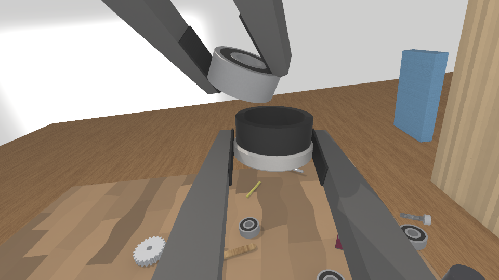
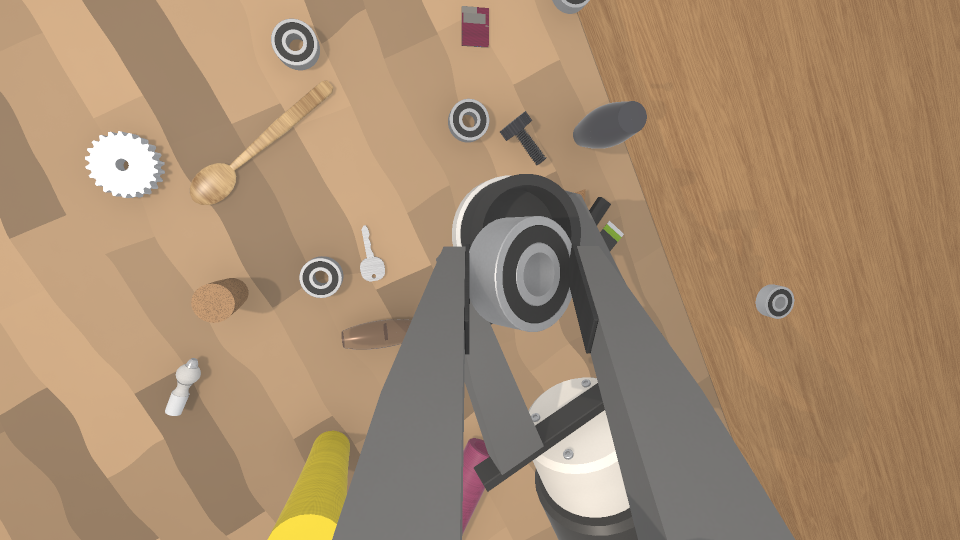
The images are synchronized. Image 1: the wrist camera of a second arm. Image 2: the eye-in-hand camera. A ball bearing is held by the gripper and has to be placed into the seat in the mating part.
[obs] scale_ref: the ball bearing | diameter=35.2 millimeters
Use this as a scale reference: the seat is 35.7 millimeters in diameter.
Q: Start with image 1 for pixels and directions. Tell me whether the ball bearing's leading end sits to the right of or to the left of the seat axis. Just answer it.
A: Left
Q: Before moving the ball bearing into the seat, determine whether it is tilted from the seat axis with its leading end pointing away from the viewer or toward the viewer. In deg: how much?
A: Away, 9.6°
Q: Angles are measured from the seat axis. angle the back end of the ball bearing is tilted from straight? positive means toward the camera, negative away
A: +9.6°
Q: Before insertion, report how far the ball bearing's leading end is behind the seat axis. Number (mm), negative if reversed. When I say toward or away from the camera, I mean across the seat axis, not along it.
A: -5.3
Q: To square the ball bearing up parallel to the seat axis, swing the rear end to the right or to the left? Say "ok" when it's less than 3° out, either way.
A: Left
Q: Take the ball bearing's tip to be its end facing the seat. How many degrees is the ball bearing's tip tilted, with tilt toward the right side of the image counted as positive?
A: -19.2°
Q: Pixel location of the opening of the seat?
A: [273, 115]
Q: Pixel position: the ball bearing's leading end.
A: [240, 85]
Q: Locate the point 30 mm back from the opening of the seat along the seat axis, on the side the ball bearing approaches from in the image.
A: [276, 59]
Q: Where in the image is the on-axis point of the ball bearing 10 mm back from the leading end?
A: [246, 67]
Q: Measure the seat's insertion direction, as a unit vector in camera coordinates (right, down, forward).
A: [0.00, 0.92, 0.39]
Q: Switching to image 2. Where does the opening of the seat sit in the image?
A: [528, 233]
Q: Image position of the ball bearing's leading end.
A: [508, 271]
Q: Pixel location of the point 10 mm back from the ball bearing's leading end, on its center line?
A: [530, 273]
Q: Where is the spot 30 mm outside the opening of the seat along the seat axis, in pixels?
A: [567, 232]
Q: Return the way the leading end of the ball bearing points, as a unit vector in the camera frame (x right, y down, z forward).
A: [-0.62, -0.06, 0.78]
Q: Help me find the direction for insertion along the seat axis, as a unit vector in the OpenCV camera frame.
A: [-0.29, -0.07, 0.95]
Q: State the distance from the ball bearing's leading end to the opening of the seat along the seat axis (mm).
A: 17.4 mm
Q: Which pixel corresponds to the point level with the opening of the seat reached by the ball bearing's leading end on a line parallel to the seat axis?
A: [491, 268]
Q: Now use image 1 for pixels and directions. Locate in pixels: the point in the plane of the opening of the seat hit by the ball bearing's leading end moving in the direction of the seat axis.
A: [240, 117]
